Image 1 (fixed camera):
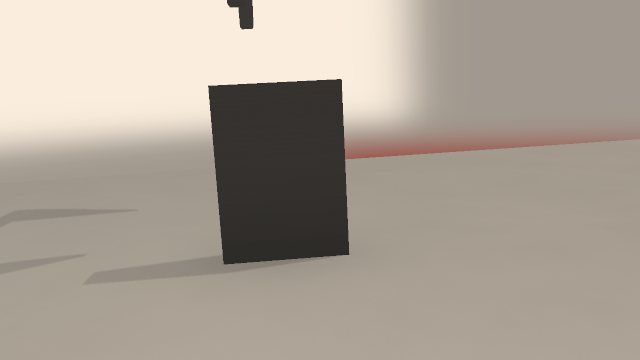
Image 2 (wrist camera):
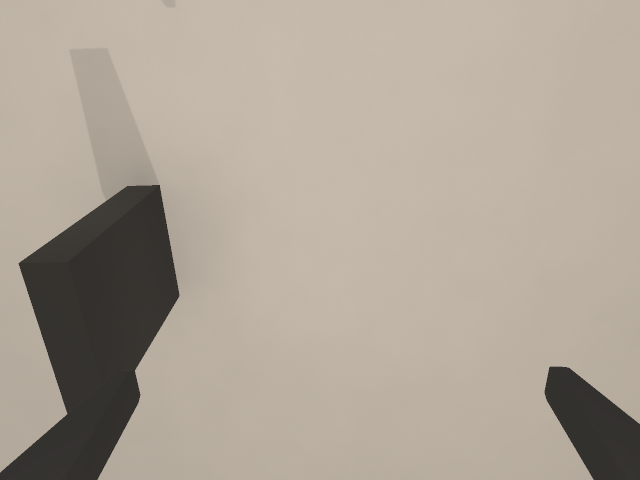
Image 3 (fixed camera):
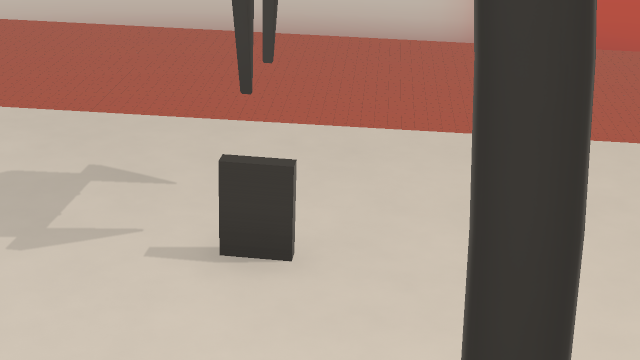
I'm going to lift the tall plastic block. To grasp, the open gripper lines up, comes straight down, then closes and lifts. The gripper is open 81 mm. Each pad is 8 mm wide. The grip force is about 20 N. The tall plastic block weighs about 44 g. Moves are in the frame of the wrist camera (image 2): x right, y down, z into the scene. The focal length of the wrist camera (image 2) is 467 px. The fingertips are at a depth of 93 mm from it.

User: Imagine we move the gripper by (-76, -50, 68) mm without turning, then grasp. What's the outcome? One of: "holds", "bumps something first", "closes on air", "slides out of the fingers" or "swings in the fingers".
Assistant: closes on air

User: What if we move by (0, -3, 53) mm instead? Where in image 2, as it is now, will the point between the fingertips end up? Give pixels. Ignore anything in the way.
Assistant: (333, 320)

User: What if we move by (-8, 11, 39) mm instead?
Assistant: (303, 378)

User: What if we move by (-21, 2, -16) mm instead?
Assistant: (212, 426)

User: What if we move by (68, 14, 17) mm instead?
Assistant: (625, 417)

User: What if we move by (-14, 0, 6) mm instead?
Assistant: (273, 372)

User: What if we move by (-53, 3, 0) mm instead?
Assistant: (72, 398)

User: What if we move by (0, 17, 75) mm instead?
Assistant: (330, 365)
